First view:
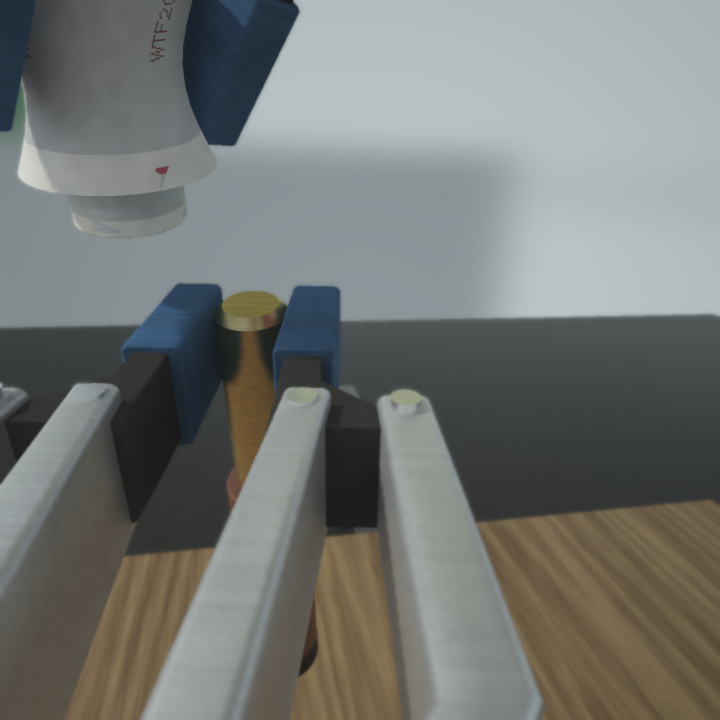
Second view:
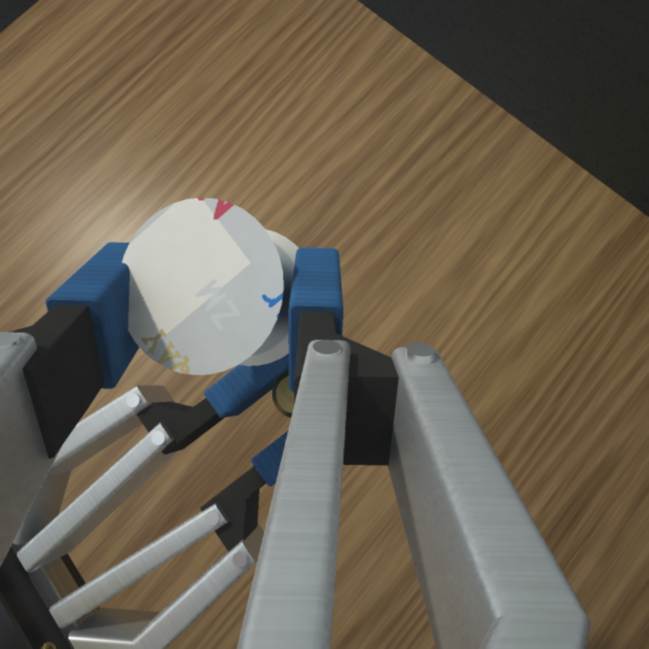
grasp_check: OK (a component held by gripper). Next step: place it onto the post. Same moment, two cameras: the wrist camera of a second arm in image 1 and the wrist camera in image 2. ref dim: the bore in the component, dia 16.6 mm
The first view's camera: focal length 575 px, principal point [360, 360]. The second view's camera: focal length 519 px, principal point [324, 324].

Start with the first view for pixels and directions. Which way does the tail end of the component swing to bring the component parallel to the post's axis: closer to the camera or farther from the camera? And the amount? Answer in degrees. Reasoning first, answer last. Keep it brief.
Leading end at [132, 217]
30 mm back along its center line: [103, 64]
If it were straight, that would be at [100, 64]
The difference has a component of 0.7 px closer to the camera
At about 0.74 px/mm, that's 0.7 / 0.74 = 0.9 mm
Its tail end leans asin(0.9 / 30) = 2° that way, so its leading end points farther from the camera
=> 2 degrees farther

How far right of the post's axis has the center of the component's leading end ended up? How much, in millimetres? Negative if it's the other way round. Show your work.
Leading end at [132, 217], post at [250, 303]
Gap along the axis ≈ 13.7 mm
Pushed straight on, it lands at [144, 274]
Its miss has a component of 100.1 px left
Scale that way ≈ 4.65 px/mm
Offset = 100.1 / 4.65 = 21.5 mm
=> -21.5

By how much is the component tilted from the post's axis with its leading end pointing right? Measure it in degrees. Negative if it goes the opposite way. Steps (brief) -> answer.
Leading end at [132, 217]
30 mm back along its center line: [103, 64]
If it were straight, that would be at [100, 64]
The difference has a component of 3.2 px right
At about 5.65 px/mm, that's 3.2 / 5.65 = 0.6 mm
Its tail end leans asin(0.6 / 30) = 1° that way, so its leading end points left
=> -1

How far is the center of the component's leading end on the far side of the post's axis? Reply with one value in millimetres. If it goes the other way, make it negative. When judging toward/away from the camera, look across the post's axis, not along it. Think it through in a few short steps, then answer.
The first view: leading end at [132, 217], post at [250, 303]
The second view: leading end at [263, 299], post at [294, 394]
Let g be the gap along the axis, d the offset away from the first view's camera, and s the offset to the right in the first view
s ≈ -21.5 mm
In the first view it looks 20.8 mm out along the axis: 0.88 g + 0.46 d + 0.05 s = 20.8
In the second view it looks 1.0 mm out along the axis: 0.27 g - 0.75 d - 0.6 s = 1.0
Solving: g = 13.9 mm, d = 20.9 mm
=> 20.9
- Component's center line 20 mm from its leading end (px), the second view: [238, 294]
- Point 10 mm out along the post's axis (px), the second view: [285, 396]
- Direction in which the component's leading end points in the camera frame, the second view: [0.20, 0.02, 0.98]
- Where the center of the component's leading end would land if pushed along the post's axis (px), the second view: [276, 303]
